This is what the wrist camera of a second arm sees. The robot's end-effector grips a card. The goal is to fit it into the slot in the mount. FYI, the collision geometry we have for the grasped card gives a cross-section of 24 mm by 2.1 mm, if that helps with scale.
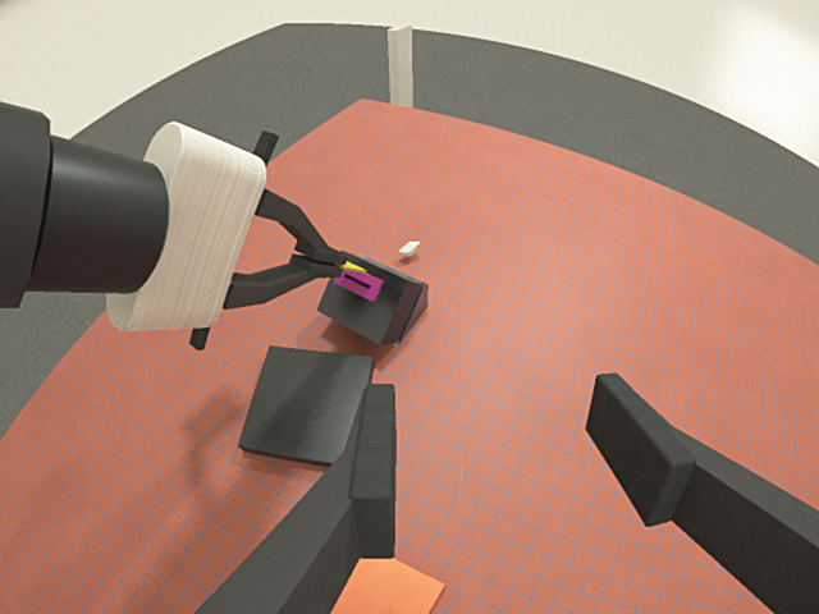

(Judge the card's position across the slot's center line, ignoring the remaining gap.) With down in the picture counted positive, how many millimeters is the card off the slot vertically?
-10.9 mm

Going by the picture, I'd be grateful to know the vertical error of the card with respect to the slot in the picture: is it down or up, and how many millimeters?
Up, 10.9 mm

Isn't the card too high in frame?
Yes
